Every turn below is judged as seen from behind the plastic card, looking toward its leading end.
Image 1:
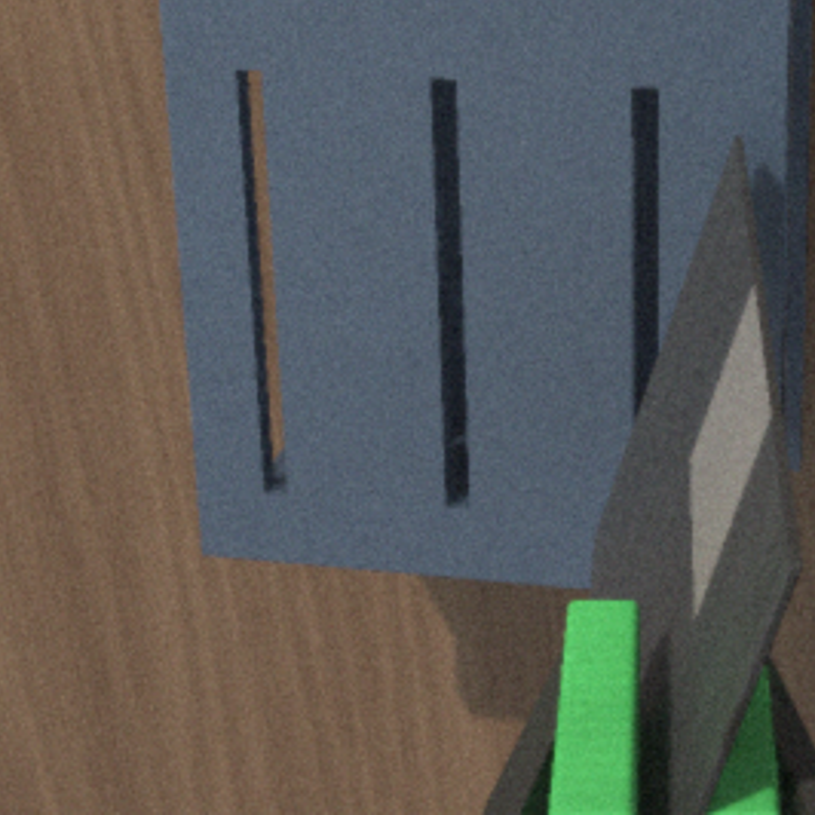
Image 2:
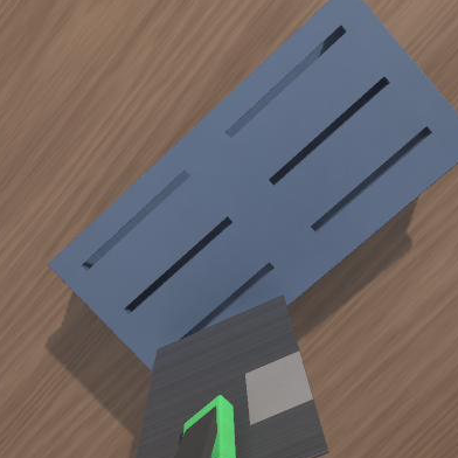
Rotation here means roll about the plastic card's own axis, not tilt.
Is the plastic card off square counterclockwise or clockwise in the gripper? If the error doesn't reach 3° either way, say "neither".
Clockwise
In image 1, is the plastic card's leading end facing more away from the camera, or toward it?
Away
